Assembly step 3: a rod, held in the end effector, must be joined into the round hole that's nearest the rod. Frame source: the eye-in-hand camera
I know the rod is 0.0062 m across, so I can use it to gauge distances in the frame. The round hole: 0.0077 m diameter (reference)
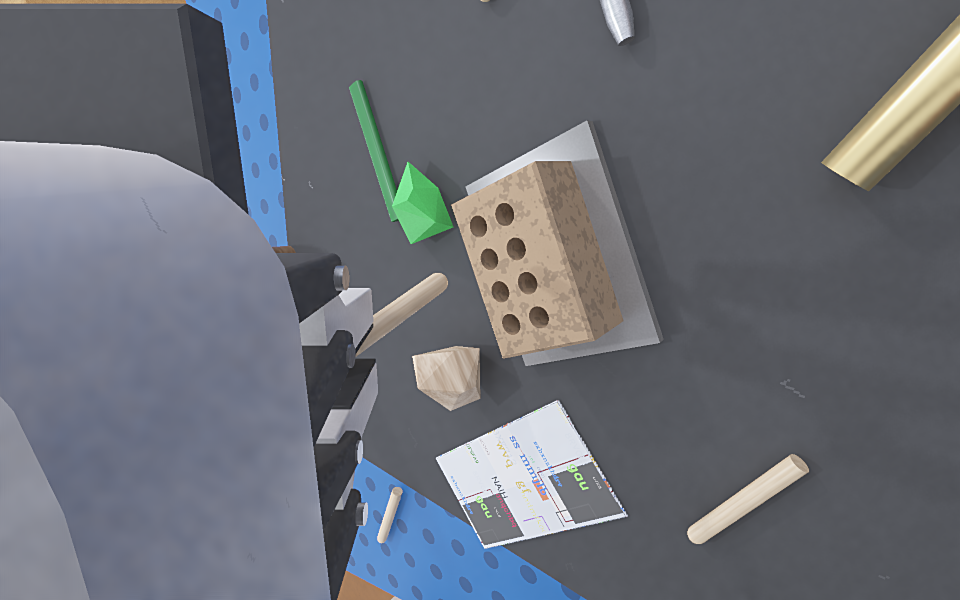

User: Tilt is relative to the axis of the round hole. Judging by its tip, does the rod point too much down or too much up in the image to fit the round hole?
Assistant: up

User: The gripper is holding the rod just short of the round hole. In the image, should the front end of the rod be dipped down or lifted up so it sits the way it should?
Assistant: down

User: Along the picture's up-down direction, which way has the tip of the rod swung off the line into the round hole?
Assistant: Upward

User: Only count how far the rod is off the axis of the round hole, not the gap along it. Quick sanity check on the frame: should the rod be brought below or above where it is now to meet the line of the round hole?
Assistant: Above

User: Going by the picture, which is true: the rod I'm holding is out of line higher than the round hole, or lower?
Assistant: lower

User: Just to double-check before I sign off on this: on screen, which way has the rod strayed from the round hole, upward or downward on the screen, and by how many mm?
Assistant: Downward, 2.1 mm

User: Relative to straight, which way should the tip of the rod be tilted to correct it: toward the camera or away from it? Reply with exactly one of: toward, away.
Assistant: away
